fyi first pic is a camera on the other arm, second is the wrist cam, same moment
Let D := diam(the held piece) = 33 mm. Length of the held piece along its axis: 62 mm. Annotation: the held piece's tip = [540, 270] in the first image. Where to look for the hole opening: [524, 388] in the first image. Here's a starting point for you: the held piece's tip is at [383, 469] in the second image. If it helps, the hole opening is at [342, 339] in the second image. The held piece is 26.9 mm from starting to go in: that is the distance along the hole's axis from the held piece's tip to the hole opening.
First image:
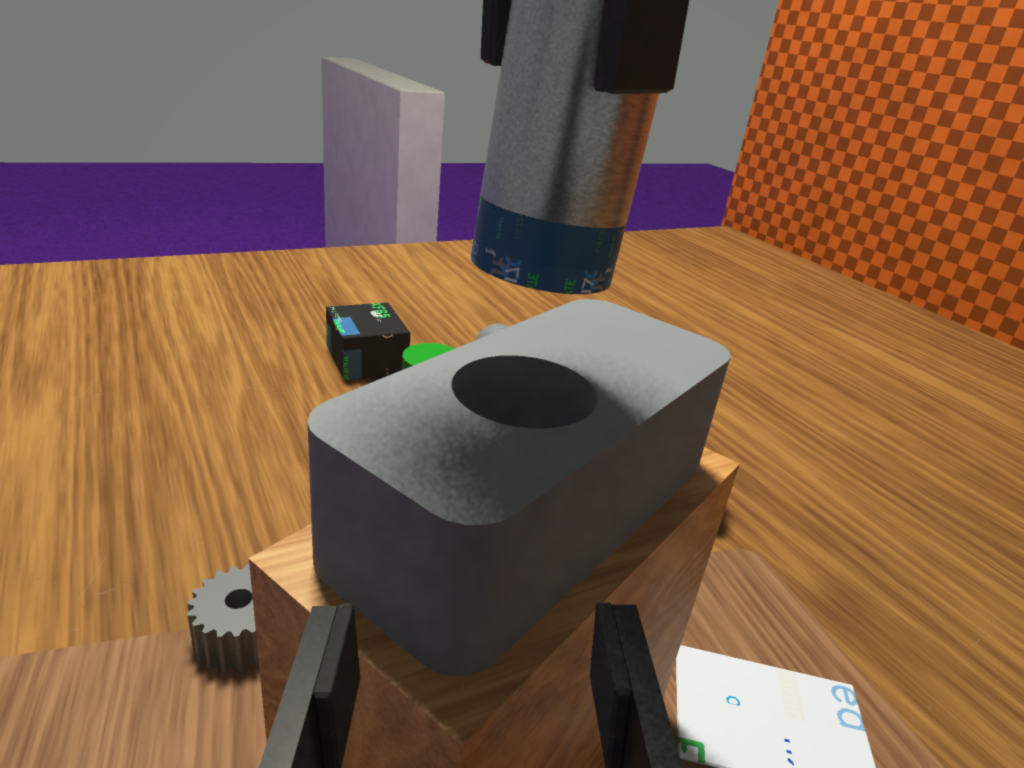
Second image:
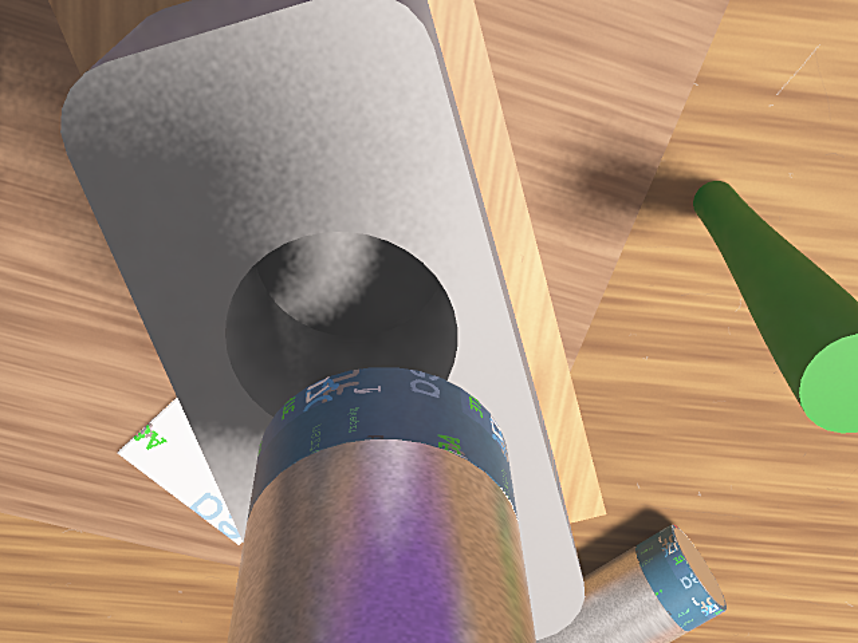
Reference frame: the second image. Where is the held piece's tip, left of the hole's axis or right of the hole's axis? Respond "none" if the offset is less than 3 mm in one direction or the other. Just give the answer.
right
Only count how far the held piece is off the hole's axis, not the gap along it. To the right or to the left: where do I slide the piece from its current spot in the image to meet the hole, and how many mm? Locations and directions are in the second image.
To the left, 6.9 mm
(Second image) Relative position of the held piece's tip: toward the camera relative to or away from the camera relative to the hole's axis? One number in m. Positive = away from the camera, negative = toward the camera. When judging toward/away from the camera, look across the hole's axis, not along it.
0.0048
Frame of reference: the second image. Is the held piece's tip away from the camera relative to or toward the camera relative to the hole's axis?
away
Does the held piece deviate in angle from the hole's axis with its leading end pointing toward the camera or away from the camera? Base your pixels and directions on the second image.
toward
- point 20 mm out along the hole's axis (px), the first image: [535, 311]
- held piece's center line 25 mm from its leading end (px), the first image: [563, 159]
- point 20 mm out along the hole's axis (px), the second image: [335, 407]
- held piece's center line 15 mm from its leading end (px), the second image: [383, 549]
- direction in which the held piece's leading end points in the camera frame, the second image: [-0.03, -0.52, 0.85]
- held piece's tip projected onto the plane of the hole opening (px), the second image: [385, 370]
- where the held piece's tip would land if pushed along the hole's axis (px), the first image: [526, 372]
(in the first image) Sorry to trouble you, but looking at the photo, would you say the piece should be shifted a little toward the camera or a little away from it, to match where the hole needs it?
toward
